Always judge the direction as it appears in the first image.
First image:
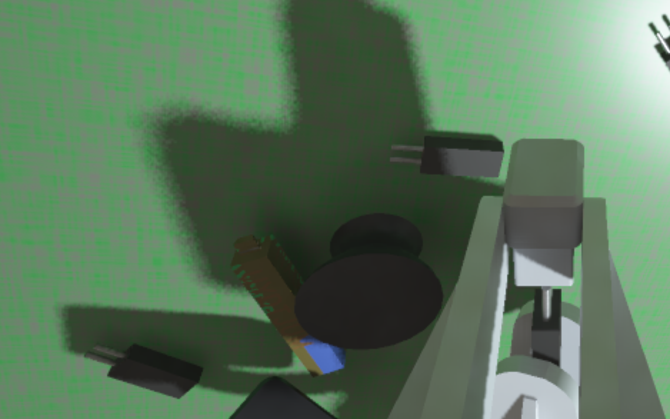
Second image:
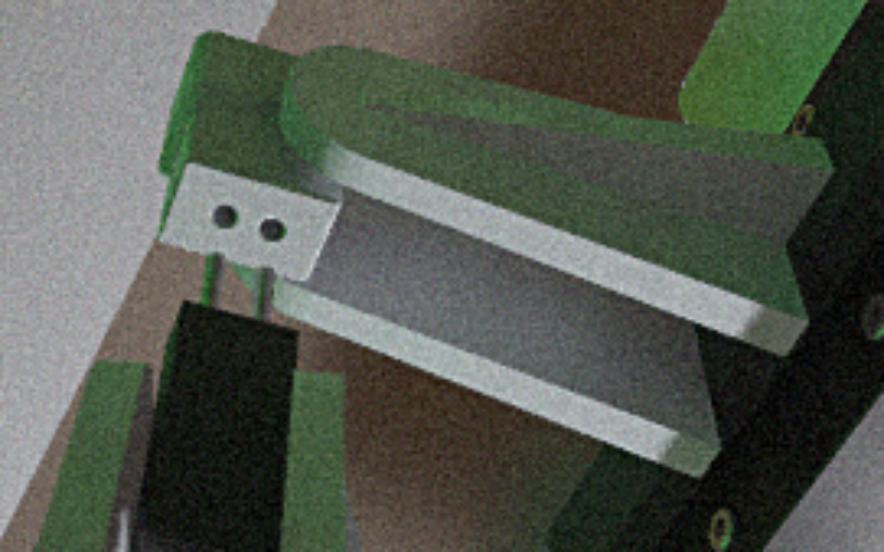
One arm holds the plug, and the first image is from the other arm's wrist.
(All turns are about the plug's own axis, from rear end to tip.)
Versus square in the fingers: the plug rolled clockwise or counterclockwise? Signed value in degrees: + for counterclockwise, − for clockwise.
15

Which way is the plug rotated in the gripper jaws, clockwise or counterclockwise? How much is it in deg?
Counterclockwise, 15°
